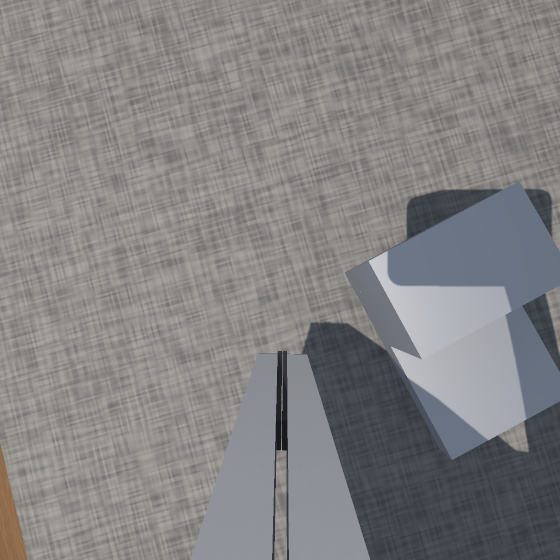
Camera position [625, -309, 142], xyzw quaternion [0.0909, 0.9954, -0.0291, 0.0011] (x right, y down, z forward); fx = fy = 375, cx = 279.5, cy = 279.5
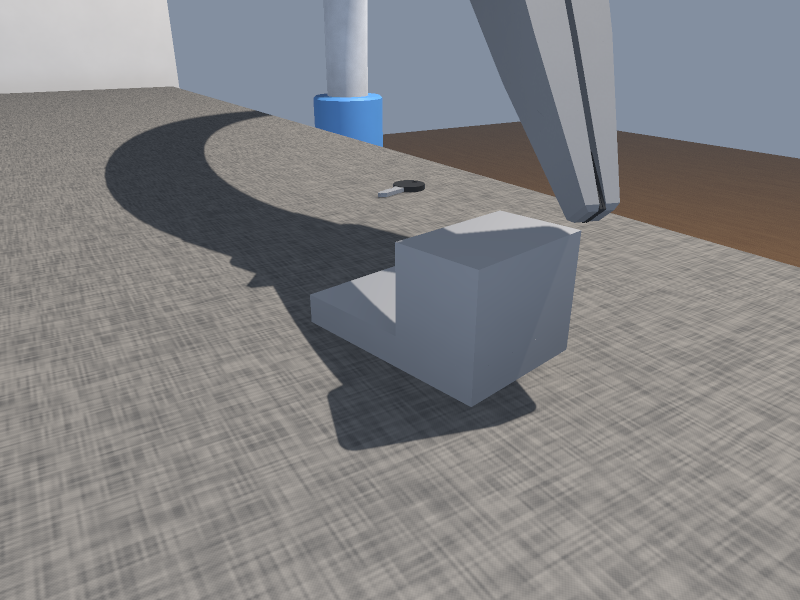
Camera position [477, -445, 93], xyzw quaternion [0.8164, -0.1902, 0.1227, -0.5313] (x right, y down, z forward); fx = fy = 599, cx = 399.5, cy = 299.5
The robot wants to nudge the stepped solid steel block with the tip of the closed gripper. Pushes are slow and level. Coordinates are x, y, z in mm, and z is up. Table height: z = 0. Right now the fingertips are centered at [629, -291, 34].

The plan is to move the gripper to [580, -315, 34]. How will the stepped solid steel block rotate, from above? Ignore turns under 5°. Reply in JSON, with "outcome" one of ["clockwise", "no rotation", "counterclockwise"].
{"outcome": "clockwise"}

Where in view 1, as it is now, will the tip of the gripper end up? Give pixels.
[432, 253]

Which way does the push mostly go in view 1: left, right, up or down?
right
